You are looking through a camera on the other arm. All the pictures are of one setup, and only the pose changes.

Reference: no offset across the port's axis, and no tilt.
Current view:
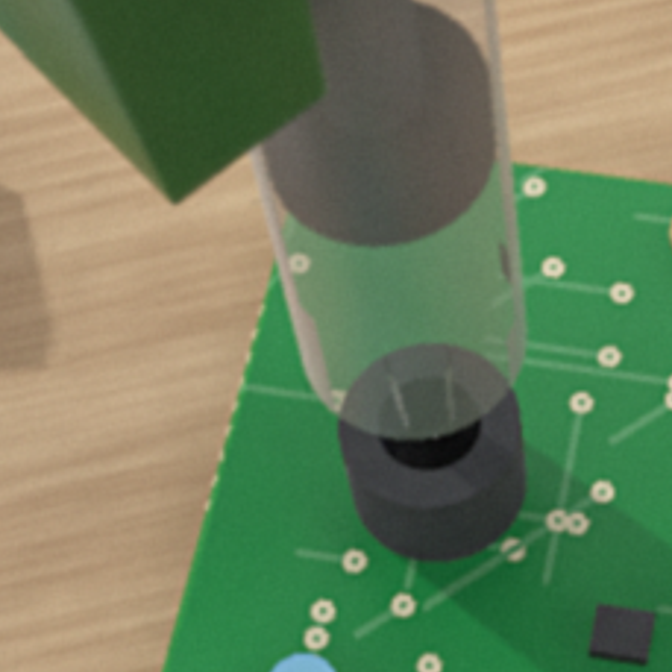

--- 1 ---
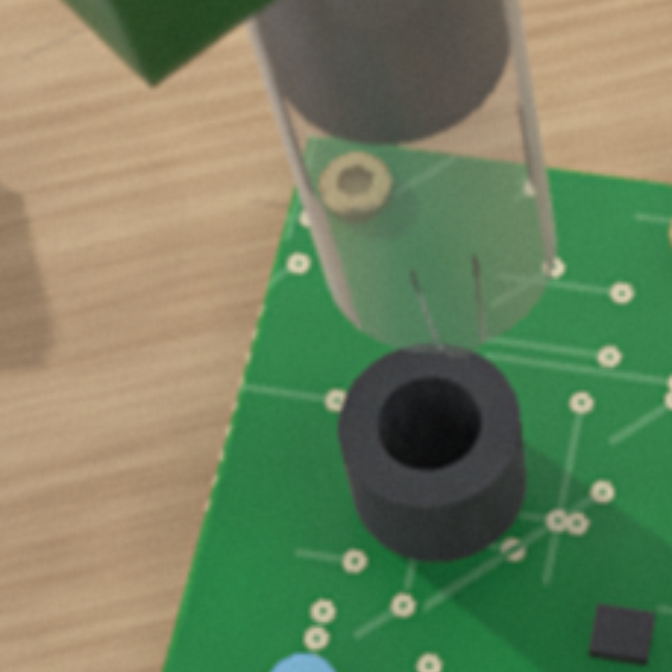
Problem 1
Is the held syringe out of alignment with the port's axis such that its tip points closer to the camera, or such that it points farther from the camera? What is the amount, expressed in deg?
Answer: farther, 0.1 deg
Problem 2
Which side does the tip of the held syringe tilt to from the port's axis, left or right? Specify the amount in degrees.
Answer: right, 2.5 deg
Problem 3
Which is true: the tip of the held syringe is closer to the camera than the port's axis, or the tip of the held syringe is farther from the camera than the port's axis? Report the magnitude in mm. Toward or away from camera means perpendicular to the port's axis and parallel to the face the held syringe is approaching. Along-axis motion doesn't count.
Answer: farther, 2.3 mm
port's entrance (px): (429, 423)
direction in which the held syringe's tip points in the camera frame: [0.08, 0.48, 0.87]
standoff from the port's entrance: 8.6 mm

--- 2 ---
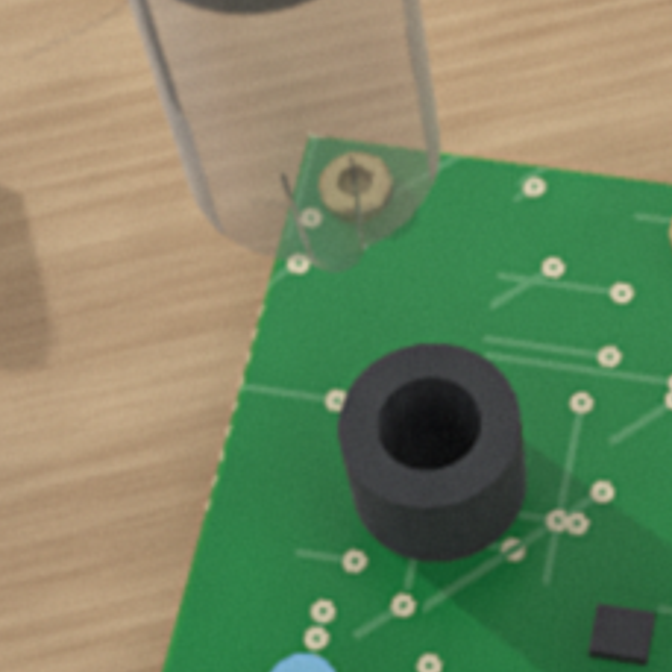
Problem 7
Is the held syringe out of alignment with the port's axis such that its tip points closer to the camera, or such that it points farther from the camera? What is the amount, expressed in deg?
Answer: farther, 0.7 deg
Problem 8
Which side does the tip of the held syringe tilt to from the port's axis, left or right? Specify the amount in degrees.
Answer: right, 0.5 deg
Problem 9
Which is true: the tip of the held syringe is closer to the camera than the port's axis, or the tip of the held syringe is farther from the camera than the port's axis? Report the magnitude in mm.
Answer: farther, 1.3 mm
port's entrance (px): (429, 423)
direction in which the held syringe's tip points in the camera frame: [0.04, 0.48, 0.88]
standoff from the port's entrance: 24.8 mm

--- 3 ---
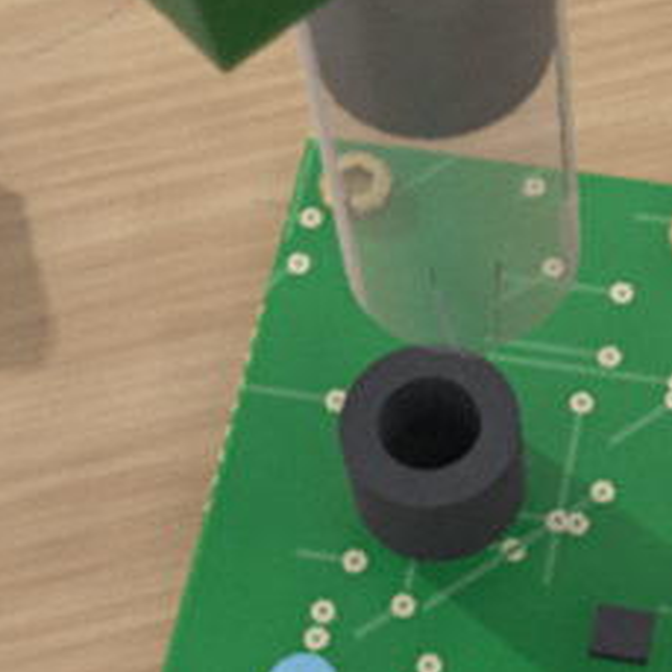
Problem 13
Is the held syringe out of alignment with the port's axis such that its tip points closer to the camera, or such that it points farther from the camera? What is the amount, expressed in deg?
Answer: farther, 0.1 deg
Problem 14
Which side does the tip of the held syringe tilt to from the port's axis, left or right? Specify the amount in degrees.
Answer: right, 0.2 deg
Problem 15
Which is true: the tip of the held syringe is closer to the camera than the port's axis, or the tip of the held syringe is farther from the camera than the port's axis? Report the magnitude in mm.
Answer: farther, 1.3 mm
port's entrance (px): (429, 423)
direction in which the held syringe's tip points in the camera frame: [0.04, 0.49, 0.87]
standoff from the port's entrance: 10.0 mm

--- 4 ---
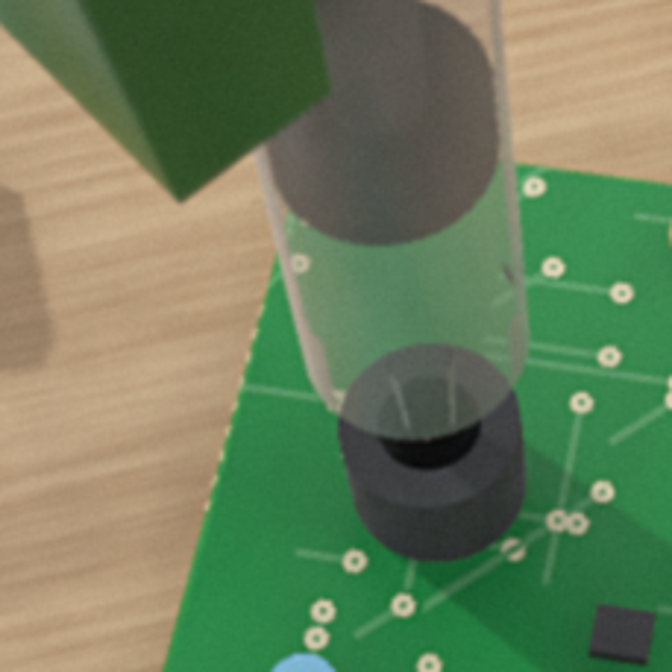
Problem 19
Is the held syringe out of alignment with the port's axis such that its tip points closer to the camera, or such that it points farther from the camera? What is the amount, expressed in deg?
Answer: closer, 0.1 deg
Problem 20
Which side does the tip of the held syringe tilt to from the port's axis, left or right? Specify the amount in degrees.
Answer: left, 0.2 deg
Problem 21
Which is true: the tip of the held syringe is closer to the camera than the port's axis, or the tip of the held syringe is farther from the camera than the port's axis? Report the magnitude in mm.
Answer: closer, 0.1 mm
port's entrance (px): (429, 423)
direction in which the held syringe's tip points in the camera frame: [0.03, 0.49, 0.87]
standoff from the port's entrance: 1.3 mm

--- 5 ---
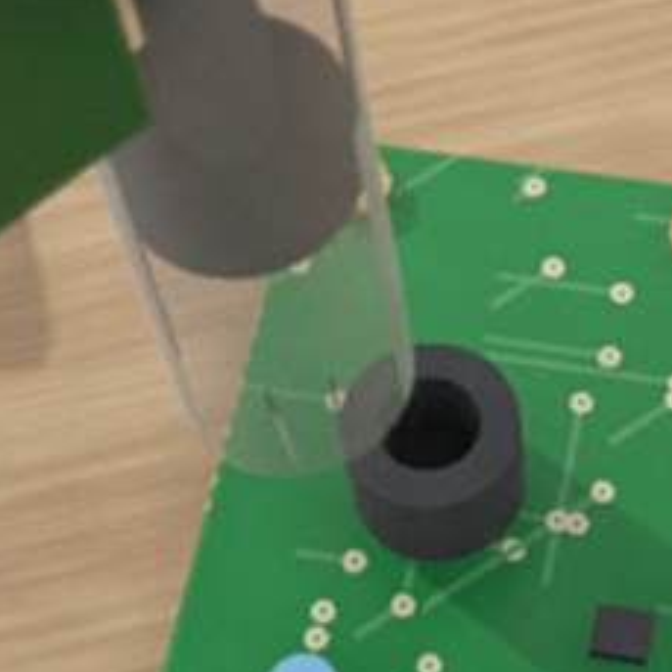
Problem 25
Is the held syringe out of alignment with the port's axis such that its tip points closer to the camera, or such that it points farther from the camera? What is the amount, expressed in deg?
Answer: 0.0 deg
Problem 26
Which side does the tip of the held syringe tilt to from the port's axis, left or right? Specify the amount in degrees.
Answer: 0.0 deg
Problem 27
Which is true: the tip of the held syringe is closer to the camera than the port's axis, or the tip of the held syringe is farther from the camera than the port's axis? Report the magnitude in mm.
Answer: closer, 4.3 mm
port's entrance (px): (429, 423)
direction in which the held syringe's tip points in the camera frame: [0.03, 0.49, 0.87]
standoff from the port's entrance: 8.1 mm

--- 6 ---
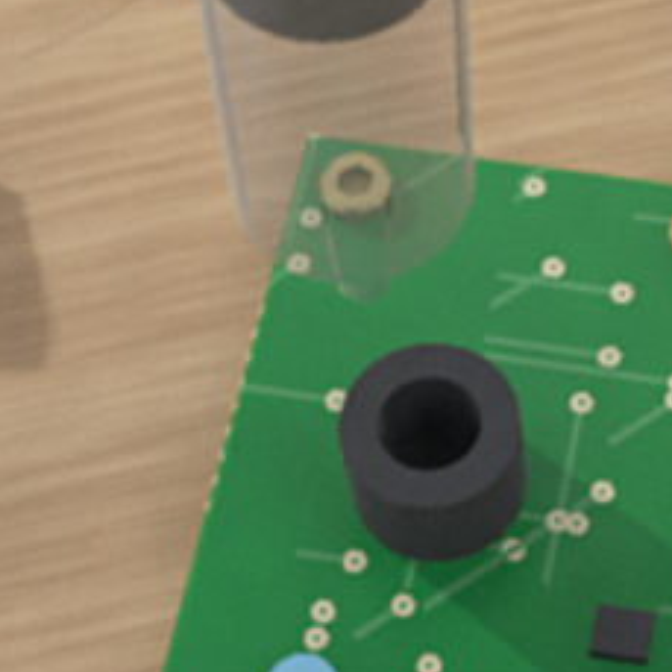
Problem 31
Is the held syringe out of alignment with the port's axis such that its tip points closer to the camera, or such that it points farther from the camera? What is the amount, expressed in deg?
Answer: closer, 1.2 deg
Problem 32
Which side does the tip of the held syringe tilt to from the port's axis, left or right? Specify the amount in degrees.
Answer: left, 2.7 deg
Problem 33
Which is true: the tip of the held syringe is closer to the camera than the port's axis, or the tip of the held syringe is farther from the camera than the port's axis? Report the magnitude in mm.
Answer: farther, 3.9 mm
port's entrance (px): (429, 423)
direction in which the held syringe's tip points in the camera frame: [-0.01, 0.51, 0.86]
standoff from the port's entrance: 15.8 mm

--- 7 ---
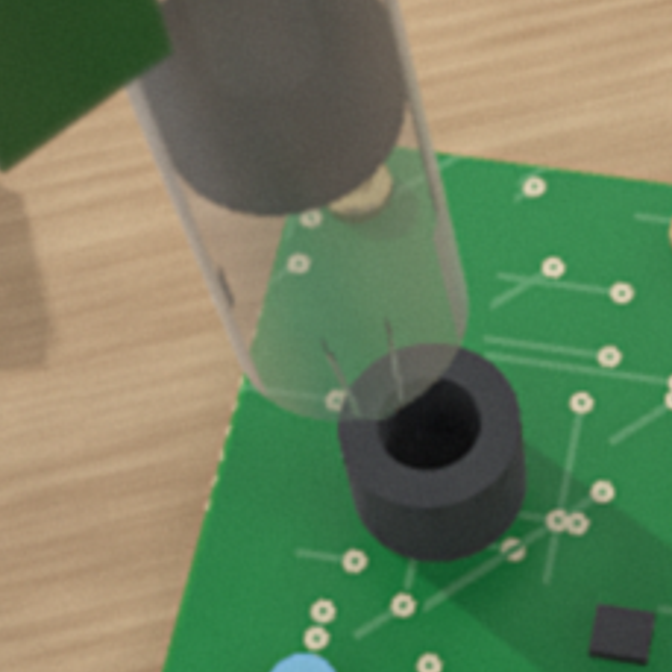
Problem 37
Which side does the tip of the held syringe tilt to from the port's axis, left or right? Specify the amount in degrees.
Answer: right, 2.8 deg
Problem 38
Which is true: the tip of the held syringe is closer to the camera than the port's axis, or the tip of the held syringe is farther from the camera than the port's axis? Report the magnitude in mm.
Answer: closer, 2.5 mm
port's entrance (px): (429, 423)
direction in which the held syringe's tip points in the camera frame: [0.08, 0.48, 0.87]
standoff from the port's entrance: 10.6 mm
